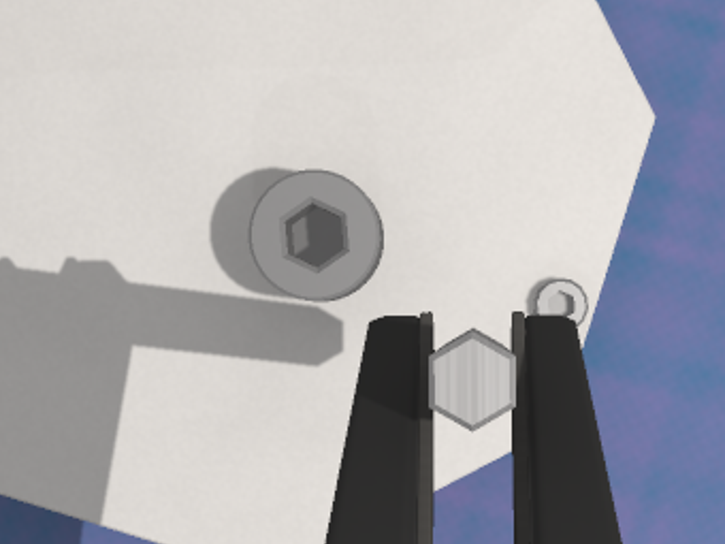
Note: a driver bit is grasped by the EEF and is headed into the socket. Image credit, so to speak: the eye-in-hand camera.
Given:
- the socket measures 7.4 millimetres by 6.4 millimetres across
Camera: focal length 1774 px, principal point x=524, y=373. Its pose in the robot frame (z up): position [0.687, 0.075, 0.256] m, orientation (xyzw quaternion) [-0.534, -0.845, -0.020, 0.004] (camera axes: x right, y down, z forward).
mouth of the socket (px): x=314, y=235
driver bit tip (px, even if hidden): x=473, y=361

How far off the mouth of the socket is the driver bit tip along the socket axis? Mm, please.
Unclear when looking along the axis: about 4 to 26 mm. A look from the side would settle it.
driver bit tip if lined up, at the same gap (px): x=296, y=225
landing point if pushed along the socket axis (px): x=473, y=357
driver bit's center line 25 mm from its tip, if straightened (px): x=473, y=367

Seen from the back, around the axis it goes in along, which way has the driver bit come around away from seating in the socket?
Clockwise

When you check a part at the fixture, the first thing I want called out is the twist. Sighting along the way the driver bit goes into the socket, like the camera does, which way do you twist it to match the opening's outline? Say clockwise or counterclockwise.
counterclockwise

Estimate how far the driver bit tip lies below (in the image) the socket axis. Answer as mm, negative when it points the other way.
13.8

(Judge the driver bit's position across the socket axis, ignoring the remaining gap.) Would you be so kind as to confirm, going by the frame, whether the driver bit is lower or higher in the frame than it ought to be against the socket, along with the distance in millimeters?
Lower, 13.8 mm

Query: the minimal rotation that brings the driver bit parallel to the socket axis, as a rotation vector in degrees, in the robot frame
[0, 0, 0]

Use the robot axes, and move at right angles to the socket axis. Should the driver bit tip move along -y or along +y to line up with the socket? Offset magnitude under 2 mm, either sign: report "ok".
-y

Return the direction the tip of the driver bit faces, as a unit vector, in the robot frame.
[0.00, 0.00, -1.00]

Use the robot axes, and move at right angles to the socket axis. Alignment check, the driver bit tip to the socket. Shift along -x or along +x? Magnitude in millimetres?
4.7 mm -x
